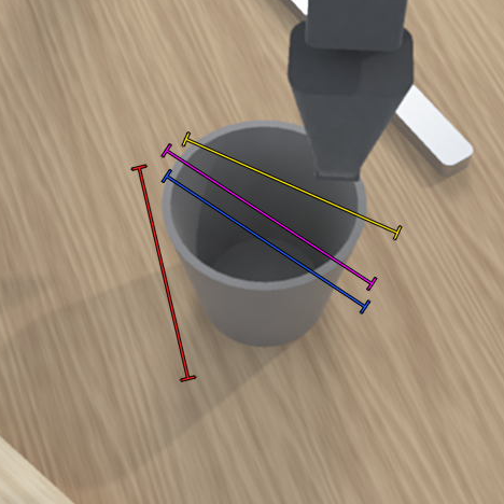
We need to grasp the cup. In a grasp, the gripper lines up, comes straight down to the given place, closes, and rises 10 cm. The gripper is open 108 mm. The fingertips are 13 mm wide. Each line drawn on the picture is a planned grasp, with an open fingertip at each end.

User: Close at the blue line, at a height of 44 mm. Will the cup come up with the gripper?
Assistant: Yes
